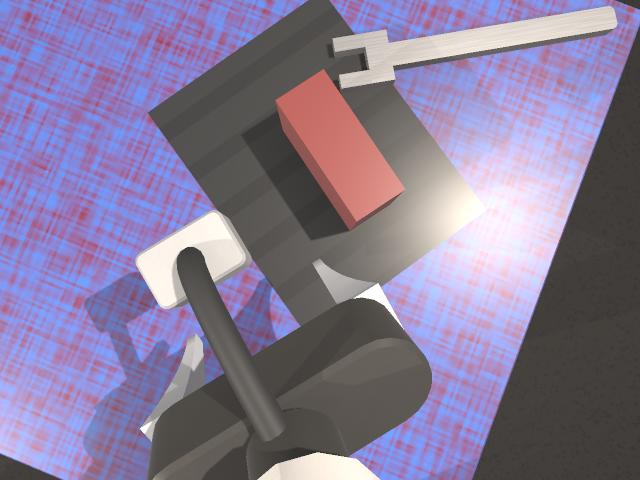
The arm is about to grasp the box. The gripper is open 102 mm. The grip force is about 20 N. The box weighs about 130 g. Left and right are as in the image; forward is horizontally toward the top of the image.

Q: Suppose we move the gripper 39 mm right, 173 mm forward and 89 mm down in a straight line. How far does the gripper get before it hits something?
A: About 66 mm
